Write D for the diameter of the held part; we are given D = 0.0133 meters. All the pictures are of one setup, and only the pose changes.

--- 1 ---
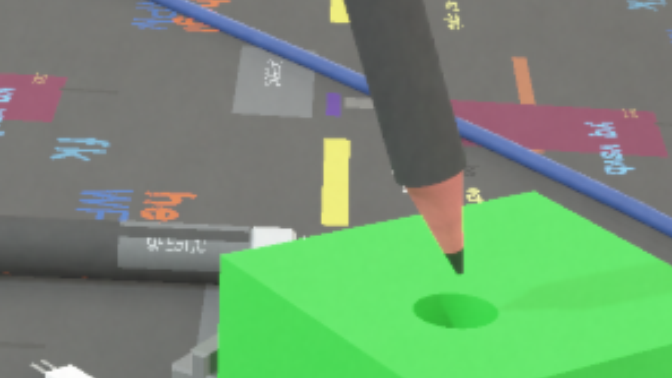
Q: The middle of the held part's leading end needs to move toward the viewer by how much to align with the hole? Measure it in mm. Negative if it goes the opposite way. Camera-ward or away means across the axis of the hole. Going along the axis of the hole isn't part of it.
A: -2.0
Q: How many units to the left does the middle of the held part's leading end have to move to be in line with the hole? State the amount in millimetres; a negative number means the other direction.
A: 0.3
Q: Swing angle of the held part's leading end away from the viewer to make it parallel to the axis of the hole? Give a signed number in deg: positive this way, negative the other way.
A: -4
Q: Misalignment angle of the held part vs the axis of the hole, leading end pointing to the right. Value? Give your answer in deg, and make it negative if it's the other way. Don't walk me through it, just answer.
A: 18
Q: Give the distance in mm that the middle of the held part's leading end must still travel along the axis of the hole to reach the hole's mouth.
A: 8.4 mm

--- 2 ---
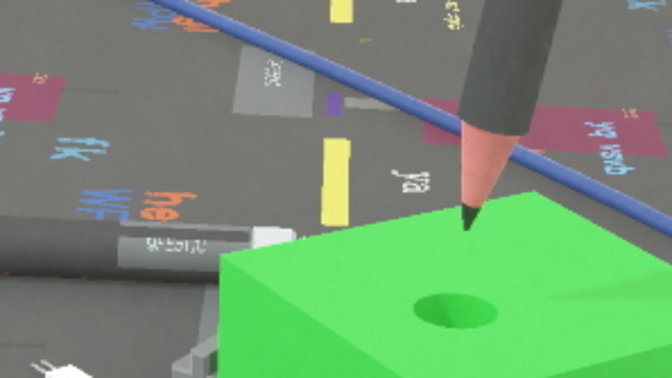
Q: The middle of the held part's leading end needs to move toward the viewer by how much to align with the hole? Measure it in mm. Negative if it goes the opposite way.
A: -0.1
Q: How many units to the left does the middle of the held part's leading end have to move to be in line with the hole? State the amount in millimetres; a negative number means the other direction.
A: 0.8
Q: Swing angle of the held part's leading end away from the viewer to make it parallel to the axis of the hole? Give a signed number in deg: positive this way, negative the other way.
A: 1
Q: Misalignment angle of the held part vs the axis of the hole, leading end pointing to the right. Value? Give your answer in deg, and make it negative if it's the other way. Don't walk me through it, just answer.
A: -9
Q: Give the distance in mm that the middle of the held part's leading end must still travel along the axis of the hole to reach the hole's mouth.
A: 16.3 mm

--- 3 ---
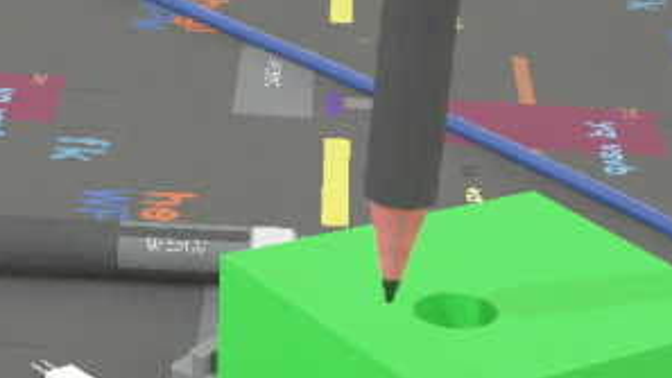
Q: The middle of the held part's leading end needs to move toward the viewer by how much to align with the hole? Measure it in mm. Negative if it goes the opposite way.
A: -5.4
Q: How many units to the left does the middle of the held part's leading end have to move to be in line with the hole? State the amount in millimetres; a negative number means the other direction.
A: -12.3
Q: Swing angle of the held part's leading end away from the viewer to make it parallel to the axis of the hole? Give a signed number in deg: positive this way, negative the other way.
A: -1
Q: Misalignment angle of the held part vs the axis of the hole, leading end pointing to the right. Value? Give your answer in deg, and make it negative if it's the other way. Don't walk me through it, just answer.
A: -3
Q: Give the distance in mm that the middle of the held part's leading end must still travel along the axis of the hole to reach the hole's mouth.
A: 3.2 mm

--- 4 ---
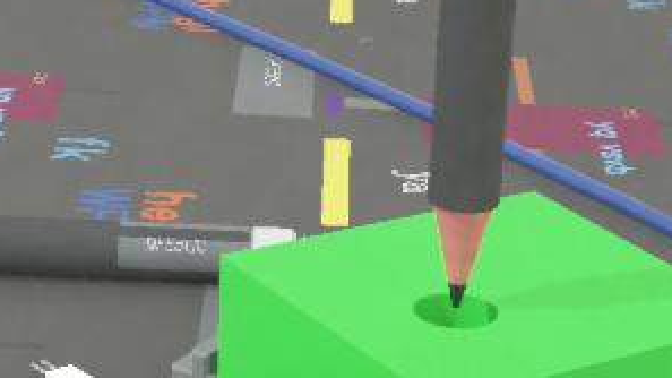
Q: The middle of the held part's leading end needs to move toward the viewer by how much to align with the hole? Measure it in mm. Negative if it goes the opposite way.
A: 0.0
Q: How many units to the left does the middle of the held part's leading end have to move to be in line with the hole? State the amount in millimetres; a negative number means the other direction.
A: 0.0
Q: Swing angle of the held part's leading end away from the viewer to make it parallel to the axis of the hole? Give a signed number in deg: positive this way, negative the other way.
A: 0
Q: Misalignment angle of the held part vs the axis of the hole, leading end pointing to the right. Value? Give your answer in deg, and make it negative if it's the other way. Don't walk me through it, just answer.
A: 0
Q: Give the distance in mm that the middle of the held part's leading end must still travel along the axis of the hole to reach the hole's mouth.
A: 0.8 mm

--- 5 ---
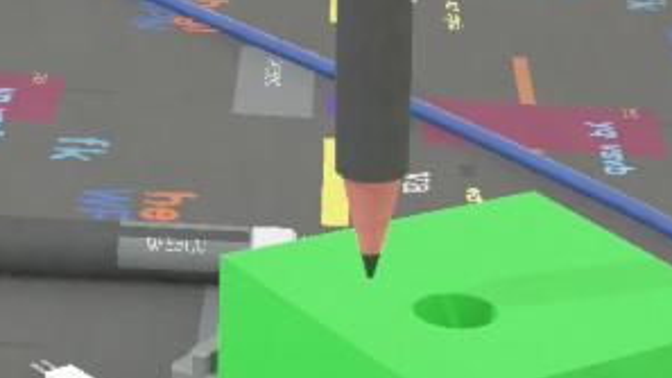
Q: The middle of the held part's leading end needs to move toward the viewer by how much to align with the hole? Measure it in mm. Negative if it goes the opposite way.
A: -2.7
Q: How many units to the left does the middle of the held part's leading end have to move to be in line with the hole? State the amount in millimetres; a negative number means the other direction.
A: -16.0
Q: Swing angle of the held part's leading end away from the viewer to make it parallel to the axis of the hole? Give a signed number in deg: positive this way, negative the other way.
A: -2
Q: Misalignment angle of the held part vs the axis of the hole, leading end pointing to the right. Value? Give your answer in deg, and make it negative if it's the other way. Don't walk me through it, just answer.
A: 2
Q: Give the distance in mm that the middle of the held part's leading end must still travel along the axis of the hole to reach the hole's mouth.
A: 6.8 mm
